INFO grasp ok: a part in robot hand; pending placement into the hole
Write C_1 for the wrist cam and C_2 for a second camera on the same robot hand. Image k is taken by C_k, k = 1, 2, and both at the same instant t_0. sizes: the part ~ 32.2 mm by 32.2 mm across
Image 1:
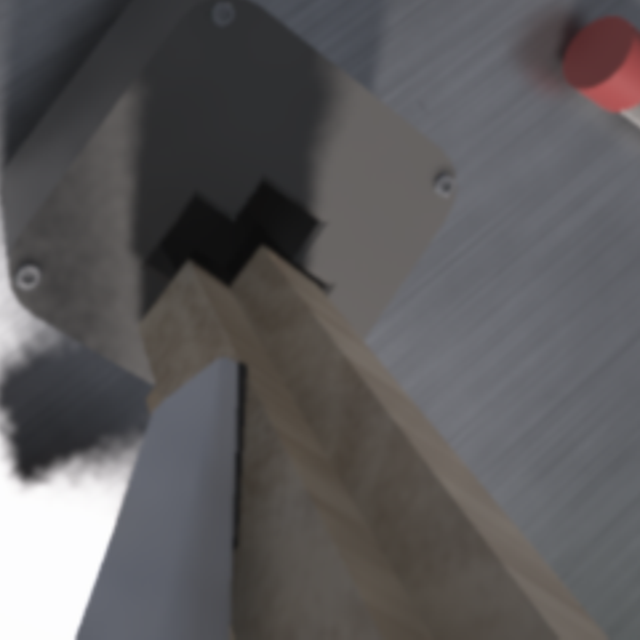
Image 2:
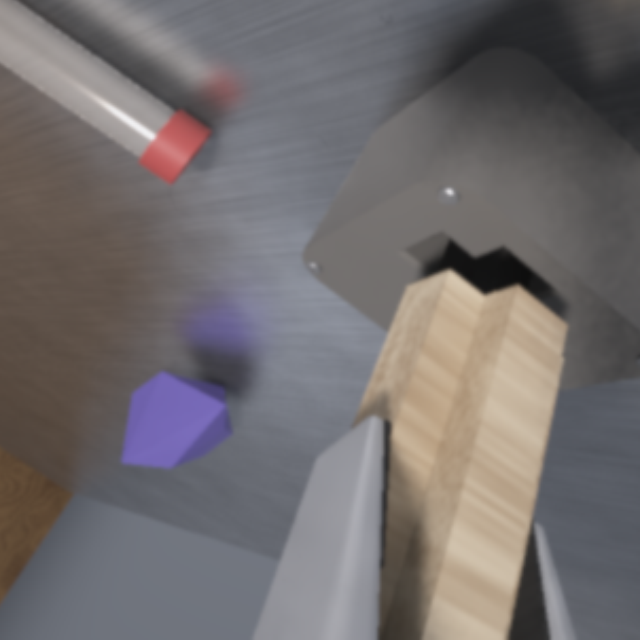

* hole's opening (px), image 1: (241, 276)
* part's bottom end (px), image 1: (234, 341)
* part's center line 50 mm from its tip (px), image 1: (337, 538)
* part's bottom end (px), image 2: (485, 322)
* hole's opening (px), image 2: (477, 289)
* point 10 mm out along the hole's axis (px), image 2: (463, 327)
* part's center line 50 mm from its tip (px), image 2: (404, 596)
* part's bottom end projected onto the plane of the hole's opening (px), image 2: (500, 279)
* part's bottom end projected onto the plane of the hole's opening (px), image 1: (217, 314)
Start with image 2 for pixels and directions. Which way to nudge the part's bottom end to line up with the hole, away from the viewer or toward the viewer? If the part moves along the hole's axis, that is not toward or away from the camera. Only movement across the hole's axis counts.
away
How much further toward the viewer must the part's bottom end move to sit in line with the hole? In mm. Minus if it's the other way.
-7.1
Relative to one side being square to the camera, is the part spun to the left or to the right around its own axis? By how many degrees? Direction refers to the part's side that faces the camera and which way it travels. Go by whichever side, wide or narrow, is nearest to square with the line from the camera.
right, 35.5°
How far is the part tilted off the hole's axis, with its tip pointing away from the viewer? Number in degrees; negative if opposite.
-0.2
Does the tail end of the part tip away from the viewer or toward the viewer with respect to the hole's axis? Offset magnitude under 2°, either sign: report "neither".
neither
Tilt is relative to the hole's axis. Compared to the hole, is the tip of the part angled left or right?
Left.
